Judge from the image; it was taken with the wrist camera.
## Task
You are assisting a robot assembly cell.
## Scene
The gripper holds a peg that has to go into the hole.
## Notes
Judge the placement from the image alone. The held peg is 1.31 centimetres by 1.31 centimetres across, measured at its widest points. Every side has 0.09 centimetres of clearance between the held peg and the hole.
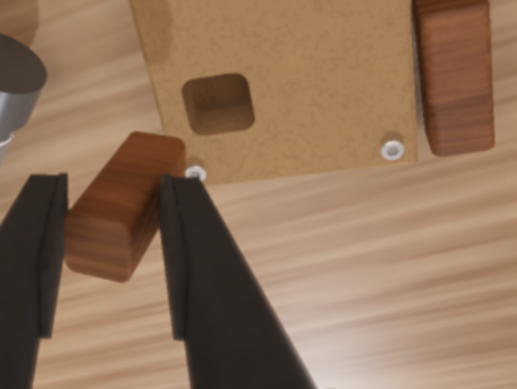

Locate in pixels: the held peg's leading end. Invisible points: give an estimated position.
(157, 159)
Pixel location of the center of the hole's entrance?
(218, 105)
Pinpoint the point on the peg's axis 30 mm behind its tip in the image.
(105, 235)
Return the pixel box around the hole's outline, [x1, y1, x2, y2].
[178, 70, 257, 137]
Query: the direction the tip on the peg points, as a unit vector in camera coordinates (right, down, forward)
[0.35, -0.46, 0.81]
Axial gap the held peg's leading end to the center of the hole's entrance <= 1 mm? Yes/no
No
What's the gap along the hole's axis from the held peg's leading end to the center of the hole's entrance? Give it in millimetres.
12.6 mm
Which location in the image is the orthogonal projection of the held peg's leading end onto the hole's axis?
(215, 135)
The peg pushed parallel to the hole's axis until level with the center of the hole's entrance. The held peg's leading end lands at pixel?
(163, 129)
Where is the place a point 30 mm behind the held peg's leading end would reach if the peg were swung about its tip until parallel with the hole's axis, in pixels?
(137, 251)
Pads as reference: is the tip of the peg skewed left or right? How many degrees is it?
Right, 21°
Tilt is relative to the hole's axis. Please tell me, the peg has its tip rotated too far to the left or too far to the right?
Too far to the right.
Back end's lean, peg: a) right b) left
b
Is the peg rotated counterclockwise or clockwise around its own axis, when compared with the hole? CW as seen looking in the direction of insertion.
Clockwise
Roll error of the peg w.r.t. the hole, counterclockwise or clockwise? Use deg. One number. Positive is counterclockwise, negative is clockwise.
-13
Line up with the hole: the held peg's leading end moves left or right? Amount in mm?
Right, 11.4 mm
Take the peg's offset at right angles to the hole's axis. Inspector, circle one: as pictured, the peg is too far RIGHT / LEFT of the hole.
Left
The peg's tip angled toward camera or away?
away
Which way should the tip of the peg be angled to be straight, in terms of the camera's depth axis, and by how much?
Toward the camera, 4°
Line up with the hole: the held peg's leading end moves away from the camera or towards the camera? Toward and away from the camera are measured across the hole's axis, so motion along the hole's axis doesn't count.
Towards
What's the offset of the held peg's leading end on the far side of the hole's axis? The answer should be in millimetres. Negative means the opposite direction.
8.5
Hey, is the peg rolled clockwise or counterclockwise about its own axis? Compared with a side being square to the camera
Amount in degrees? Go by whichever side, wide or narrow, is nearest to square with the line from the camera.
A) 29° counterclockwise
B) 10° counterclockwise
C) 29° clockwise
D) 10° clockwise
A
